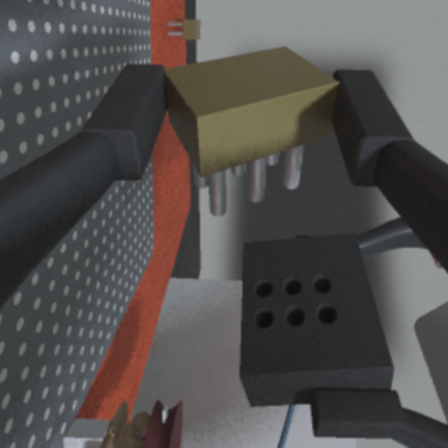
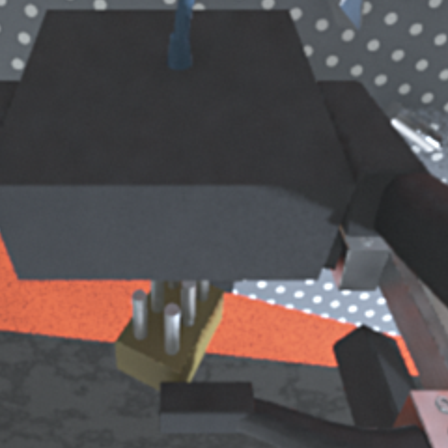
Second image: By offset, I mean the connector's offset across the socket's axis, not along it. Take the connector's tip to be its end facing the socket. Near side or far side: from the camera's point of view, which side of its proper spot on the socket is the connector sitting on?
Far side
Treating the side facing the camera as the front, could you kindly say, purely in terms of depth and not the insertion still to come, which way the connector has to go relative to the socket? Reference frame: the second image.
Toward the front
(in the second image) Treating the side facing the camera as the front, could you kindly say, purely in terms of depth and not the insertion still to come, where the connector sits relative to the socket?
Behind it
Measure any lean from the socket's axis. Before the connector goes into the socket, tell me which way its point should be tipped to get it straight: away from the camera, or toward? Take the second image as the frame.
Toward
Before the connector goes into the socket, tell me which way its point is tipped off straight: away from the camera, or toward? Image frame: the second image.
Away
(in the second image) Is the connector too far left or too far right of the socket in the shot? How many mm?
Left, 1 mm
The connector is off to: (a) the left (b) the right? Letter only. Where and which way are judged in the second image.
a
